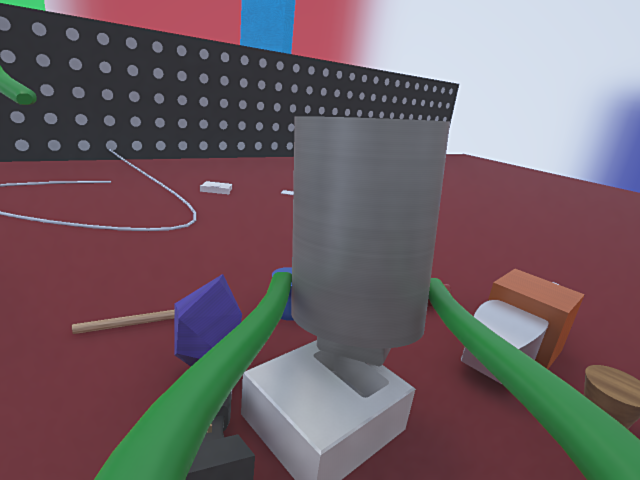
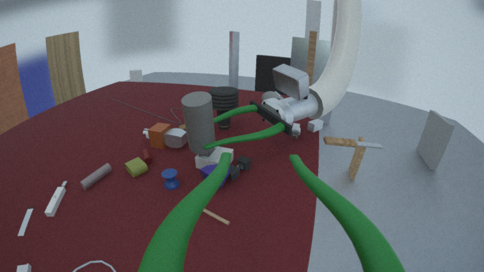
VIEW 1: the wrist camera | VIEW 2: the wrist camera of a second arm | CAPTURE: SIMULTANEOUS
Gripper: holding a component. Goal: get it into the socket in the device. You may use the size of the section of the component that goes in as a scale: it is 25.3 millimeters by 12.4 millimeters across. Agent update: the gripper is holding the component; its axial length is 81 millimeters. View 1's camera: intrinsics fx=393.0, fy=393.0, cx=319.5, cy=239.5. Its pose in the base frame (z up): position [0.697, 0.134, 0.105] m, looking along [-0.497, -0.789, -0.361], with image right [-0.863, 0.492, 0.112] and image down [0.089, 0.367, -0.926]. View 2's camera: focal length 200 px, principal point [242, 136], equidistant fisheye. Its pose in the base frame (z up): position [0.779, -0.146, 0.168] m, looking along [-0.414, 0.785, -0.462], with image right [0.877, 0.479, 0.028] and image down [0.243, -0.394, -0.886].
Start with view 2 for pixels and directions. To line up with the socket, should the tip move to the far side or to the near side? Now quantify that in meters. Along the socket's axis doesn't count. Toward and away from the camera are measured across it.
Far side, 0.0012 m
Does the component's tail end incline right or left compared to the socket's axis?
Left
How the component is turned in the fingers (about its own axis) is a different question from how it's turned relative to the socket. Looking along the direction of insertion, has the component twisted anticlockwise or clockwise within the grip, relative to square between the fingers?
clockwise
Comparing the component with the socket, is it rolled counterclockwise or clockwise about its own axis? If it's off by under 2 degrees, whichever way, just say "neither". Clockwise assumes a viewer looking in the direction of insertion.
Counterclockwise
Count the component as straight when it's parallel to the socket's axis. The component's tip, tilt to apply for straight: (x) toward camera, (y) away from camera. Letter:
x
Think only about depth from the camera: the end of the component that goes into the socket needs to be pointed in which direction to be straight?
Toward the camera
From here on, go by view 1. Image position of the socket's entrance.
[350, 368]
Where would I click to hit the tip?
[353, 349]
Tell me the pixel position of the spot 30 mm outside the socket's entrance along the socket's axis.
[363, 293]
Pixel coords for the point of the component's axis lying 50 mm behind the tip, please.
[362, 217]
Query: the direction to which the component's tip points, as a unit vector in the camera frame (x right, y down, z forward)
[-0.04, 0.96, 0.28]
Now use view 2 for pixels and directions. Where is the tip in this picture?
[203, 150]
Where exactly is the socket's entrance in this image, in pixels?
[208, 151]
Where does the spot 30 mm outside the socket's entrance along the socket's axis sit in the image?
[207, 133]
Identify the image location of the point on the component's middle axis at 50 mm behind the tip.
[199, 120]
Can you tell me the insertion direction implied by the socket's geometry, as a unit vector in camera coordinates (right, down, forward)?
[-0.03, 0.89, 0.46]
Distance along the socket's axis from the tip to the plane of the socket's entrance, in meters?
0.0027 m
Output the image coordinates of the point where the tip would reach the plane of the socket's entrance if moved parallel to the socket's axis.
[203, 152]
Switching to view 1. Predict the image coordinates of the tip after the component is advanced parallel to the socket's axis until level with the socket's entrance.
[352, 355]
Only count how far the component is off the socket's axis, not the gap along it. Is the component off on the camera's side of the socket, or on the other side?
the other side
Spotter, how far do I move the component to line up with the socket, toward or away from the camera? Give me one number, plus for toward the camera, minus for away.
+7.3 mm
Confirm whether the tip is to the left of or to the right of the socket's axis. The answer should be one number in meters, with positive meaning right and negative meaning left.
0.0001
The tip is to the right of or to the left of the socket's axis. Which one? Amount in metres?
Right, 0.0001 m
